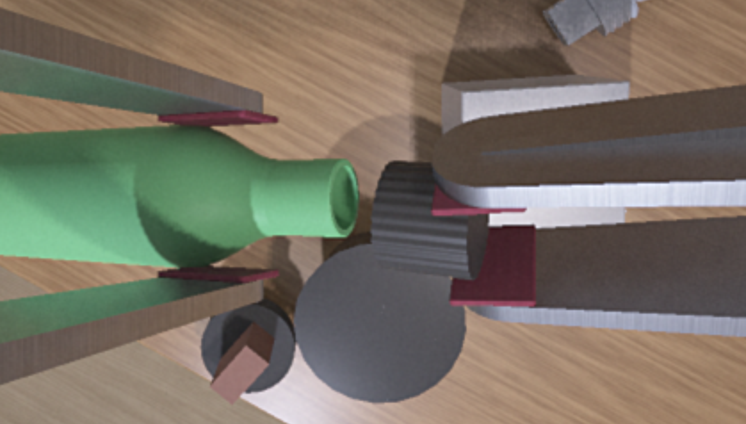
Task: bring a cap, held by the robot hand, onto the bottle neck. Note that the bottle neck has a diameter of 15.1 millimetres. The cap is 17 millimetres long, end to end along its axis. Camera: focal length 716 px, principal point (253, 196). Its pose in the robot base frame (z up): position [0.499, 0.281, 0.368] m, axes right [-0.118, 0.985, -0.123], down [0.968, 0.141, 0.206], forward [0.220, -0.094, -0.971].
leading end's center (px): (389, 214)
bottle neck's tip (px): (345, 197)
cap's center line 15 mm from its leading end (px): (469, 221)
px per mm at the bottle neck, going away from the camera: 2.1
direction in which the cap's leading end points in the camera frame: [-0.88, -0.08, 0.47]
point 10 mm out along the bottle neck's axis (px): (395, 198)
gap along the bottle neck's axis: 7 mm
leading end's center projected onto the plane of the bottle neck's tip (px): (353, 213)
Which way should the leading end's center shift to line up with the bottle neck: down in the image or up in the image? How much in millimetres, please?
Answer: up, 3 mm
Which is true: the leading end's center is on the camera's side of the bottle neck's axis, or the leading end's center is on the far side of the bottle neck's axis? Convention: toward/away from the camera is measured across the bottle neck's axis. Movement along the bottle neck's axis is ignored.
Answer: far side
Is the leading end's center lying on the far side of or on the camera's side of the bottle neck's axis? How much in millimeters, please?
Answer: far side, 4 mm
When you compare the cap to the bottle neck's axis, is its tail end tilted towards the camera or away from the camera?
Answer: away
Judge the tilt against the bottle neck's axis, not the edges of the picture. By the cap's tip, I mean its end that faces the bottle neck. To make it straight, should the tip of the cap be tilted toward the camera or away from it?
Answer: The tip should be tilted 2° away from the camera.
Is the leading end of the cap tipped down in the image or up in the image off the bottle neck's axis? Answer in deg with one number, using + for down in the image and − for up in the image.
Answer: -4
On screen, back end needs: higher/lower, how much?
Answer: Higher, 4°
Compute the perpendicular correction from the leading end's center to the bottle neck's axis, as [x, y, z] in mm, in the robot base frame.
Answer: [-3.6, -2.2, 3.2]
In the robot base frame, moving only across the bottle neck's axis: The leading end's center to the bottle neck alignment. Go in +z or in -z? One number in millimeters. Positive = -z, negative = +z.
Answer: -3
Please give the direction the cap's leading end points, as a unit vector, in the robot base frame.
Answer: [0.13, -0.92, -0.36]
